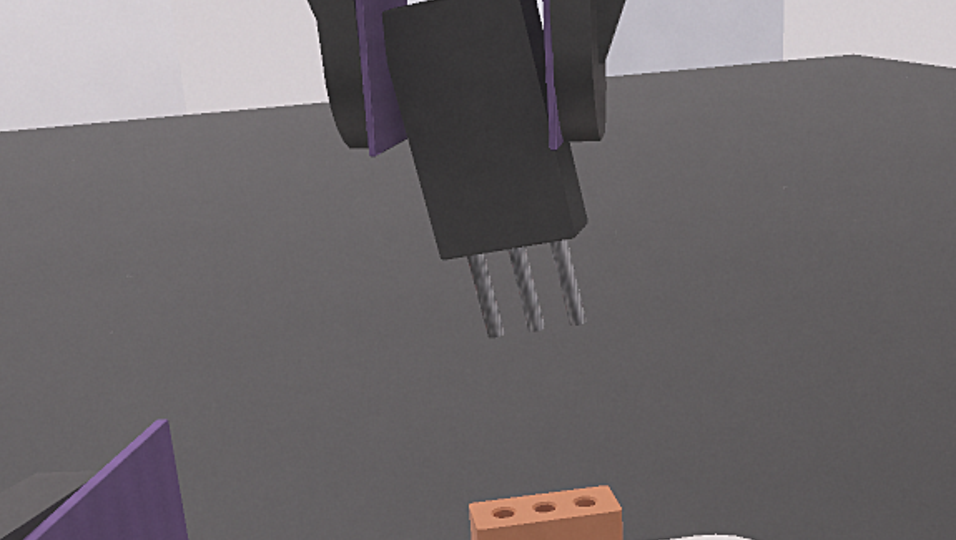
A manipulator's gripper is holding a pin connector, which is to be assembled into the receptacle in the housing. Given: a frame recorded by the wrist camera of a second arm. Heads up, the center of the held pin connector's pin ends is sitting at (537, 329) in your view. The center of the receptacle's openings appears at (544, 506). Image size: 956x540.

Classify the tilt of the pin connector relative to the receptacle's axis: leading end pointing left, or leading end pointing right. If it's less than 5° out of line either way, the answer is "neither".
right

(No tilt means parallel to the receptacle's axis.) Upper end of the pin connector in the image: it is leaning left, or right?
left

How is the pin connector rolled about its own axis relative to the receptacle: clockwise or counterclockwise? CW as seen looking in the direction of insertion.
clockwise

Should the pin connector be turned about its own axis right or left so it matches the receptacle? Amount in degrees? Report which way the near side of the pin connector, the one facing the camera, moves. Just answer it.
right, 27°

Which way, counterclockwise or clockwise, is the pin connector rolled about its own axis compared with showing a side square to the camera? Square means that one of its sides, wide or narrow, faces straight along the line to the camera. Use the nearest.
clockwise

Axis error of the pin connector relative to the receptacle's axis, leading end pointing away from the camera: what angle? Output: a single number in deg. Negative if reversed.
-1

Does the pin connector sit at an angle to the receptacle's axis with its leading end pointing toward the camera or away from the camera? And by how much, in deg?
toward, 1°

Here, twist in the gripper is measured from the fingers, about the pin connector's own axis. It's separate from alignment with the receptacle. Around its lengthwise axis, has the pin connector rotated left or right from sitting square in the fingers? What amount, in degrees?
left, 9°

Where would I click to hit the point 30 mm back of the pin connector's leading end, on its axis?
(472, 72)

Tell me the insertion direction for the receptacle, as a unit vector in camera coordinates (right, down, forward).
[0.03, 0.94, 0.34]

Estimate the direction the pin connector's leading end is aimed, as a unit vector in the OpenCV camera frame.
[0.22, 0.92, 0.32]

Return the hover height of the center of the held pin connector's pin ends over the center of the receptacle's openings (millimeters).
22.9 mm

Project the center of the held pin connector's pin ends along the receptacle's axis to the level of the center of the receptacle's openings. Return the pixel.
(546, 507)
